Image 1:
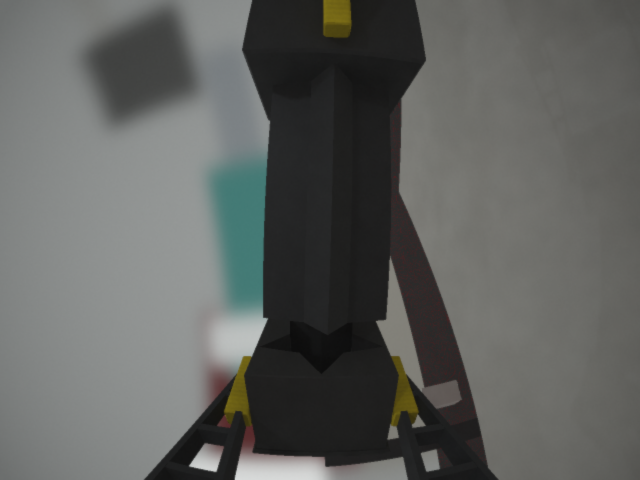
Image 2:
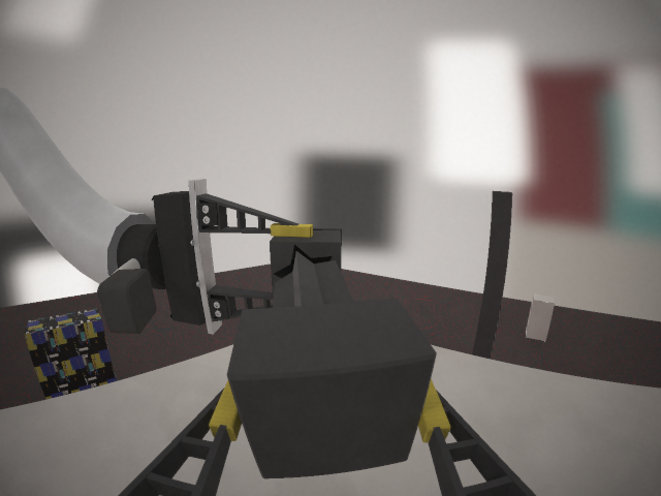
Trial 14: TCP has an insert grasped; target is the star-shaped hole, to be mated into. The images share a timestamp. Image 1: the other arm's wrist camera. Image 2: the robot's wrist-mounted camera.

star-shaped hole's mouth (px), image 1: [321, 338]
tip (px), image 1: [324, 314]
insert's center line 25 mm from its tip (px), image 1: [326, 244]
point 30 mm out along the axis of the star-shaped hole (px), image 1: [321, 256]
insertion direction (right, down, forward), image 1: [0.00, 0.99, 0.17]
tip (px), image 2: [308, 280]
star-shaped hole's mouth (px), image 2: [305, 274]
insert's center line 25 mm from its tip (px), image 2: [311, 298]
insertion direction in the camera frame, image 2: [0.01, -0.30, 0.95]
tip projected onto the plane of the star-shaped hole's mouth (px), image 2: [309, 276]
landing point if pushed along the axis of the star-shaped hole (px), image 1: [324, 335]
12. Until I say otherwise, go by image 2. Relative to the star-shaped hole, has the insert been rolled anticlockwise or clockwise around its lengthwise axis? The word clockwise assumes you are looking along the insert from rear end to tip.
anticlockwise
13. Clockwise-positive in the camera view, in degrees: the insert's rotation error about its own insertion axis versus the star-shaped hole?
-2°
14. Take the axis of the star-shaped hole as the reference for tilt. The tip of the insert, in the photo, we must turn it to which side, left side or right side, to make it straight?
right
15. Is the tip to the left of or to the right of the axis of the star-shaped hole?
right
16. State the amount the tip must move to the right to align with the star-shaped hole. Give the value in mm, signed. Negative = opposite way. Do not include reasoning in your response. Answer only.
-2.9
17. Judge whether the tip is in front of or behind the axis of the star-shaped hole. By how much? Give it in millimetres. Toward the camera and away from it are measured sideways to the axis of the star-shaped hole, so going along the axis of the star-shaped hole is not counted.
behind, 0.5 mm
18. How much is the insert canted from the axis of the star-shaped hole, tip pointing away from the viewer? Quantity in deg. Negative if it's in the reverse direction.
0
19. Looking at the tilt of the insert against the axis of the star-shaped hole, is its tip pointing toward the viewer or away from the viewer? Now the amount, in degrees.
0°
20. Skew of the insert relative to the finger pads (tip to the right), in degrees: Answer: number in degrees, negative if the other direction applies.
-8
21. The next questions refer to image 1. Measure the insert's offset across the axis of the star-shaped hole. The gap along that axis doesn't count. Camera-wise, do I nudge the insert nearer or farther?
nearer
